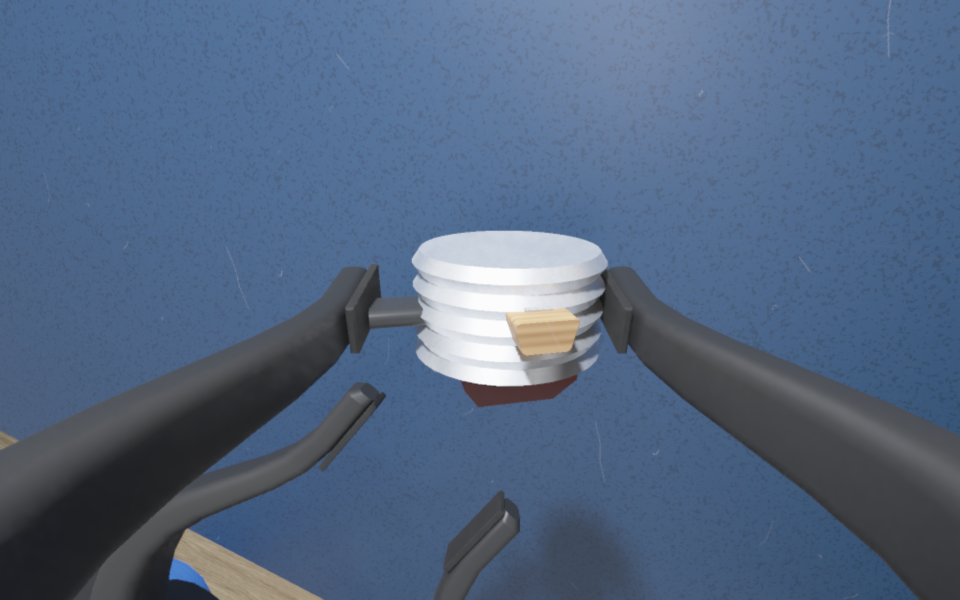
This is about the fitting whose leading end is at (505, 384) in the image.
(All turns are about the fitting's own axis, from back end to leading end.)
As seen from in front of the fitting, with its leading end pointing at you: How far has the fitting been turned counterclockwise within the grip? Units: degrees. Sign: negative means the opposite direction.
-13
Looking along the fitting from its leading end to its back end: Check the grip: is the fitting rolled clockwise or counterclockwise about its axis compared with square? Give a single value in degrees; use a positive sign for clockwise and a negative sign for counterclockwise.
13
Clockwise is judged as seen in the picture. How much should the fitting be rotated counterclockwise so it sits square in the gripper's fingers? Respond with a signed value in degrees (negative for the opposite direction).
-13
